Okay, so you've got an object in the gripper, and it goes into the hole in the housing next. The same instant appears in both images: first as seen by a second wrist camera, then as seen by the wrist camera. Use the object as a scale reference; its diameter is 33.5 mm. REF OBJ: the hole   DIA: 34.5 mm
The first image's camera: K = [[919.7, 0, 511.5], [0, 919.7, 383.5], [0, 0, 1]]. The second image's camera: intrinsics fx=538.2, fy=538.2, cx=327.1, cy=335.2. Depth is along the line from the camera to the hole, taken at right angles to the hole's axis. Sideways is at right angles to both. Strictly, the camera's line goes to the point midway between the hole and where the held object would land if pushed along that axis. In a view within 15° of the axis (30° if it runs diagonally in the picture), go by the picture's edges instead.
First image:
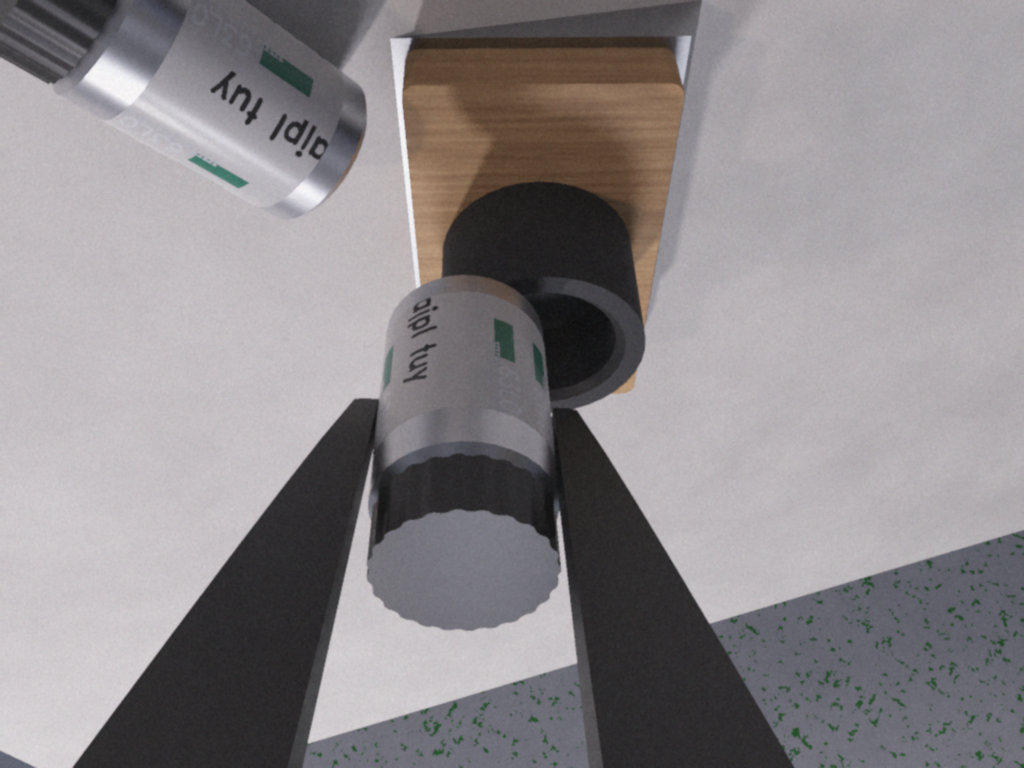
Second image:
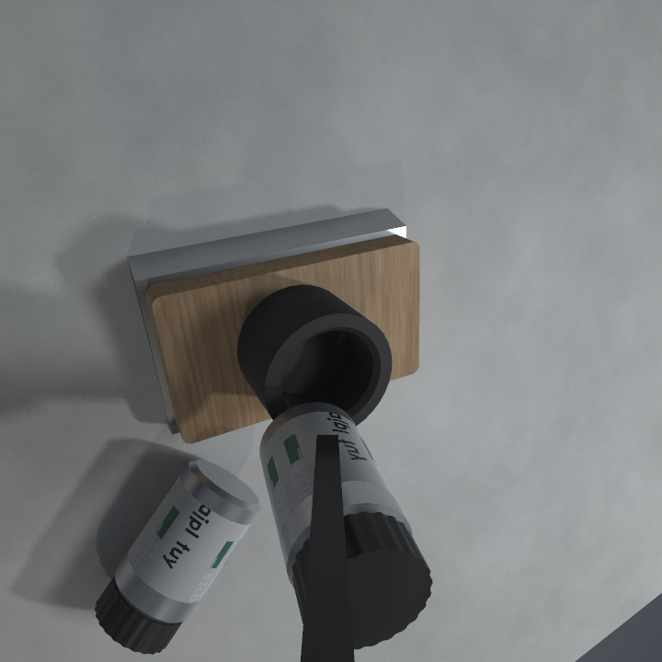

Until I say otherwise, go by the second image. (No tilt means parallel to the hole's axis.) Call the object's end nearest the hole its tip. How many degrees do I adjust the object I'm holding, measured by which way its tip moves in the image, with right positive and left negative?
-9°
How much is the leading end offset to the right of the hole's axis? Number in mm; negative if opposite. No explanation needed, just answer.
-19.6
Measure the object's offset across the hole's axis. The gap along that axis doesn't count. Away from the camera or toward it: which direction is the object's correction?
Toward the camera.
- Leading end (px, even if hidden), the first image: [465, 334]
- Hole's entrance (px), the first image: [542, 351]
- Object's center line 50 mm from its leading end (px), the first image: [464, 509]
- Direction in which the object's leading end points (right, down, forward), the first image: [-0.04, -0.65, 0.76]
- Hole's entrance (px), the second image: [331, 379]
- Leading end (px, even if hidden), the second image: [308, 442]
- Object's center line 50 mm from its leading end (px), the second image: [351, 555]
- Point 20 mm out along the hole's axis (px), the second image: [359, 408]
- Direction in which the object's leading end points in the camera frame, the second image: [-0.25, -0.40, 0.88]
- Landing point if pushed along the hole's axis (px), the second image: [301, 432]
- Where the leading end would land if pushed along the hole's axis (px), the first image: [465, 313]
